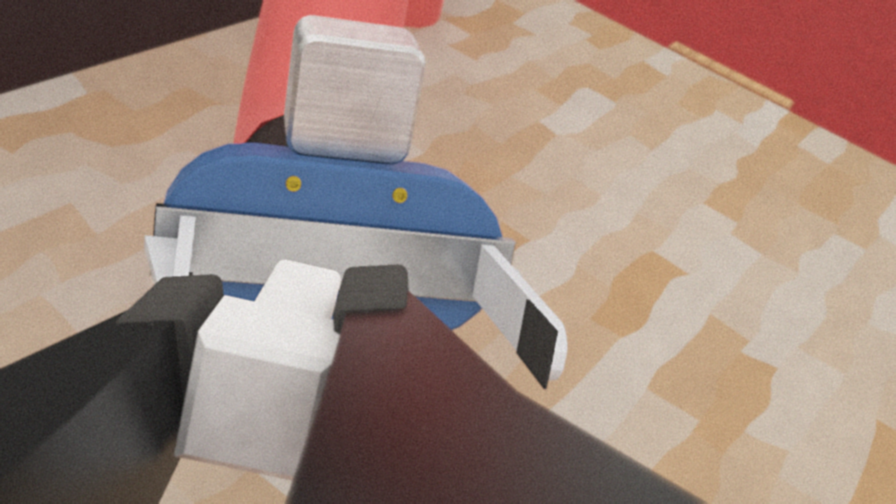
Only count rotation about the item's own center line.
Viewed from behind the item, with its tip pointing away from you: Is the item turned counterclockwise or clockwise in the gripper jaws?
clockwise
